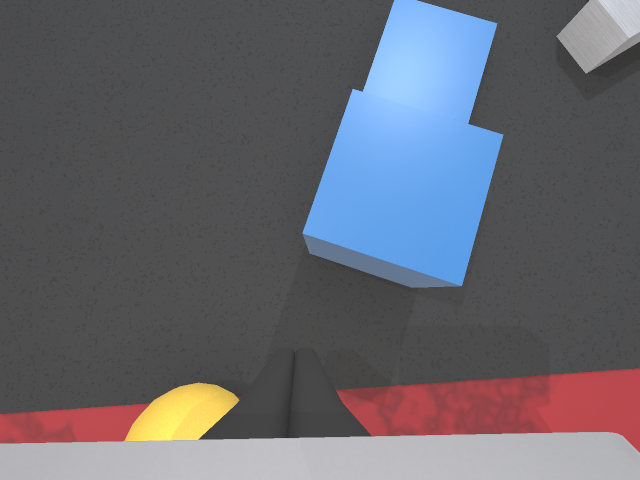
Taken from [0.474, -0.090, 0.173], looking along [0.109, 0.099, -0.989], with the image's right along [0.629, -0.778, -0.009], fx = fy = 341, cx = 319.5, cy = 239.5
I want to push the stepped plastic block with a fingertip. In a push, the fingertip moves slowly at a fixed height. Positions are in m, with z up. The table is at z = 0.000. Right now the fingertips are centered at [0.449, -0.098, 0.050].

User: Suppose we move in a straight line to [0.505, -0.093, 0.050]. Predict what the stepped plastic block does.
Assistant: It slides along with almost no turn.

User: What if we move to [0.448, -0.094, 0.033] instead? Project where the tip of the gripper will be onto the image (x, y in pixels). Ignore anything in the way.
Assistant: [288, 347]

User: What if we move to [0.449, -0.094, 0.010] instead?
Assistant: [296, 338]

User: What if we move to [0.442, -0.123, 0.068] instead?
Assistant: [342, 450]
